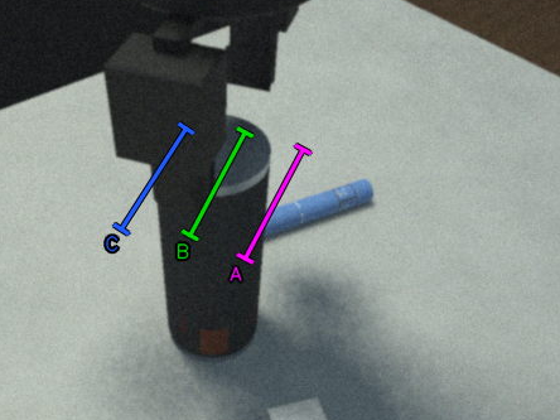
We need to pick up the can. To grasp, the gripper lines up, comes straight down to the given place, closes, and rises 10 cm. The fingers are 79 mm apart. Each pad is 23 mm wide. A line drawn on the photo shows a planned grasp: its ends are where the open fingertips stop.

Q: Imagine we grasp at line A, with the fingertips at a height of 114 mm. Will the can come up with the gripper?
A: No
